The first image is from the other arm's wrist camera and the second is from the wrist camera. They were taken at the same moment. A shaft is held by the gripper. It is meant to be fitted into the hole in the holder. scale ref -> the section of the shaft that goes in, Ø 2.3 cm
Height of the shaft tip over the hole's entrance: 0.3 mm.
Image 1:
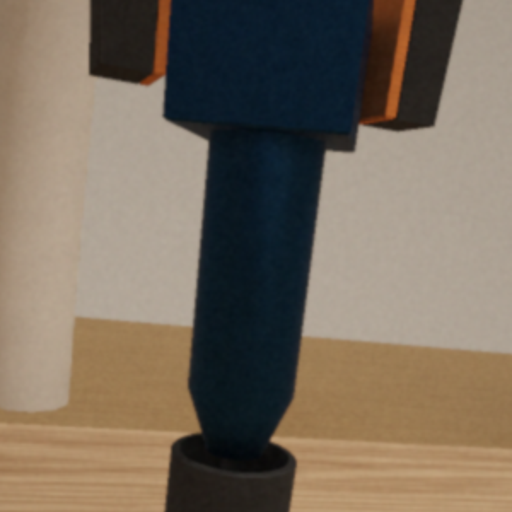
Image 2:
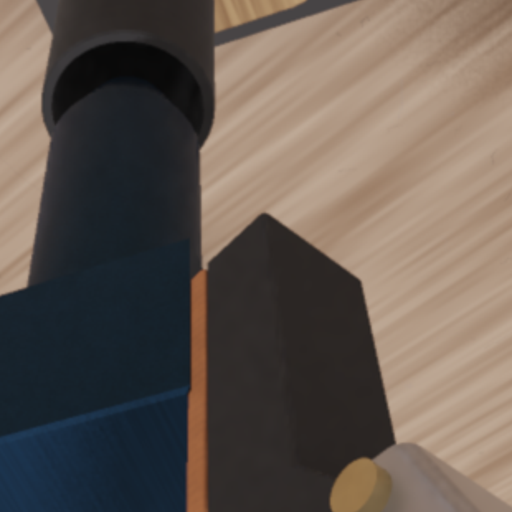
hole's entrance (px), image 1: (234, 451)
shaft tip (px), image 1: (234, 450)
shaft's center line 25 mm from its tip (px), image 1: (246, 338)
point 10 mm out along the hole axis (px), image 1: (239, 408)
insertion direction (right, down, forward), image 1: [-0.12, 0.96, 0.25]
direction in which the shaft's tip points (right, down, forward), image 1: [-0.10, 0.96, 0.26]
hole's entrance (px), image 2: (127, 110)
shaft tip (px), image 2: (128, 111)
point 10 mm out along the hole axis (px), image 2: (124, 144)
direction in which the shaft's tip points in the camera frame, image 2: [0.01, -0.63, 0.78]
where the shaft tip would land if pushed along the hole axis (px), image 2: (128, 110)
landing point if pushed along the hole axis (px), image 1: (234, 451)

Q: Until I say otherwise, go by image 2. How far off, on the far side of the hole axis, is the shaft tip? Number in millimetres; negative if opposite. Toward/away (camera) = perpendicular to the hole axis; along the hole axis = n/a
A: 0.0

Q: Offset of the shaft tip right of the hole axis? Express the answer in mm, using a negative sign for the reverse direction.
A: 0.0

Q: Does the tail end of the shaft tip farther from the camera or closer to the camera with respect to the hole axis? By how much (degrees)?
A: 1° closer
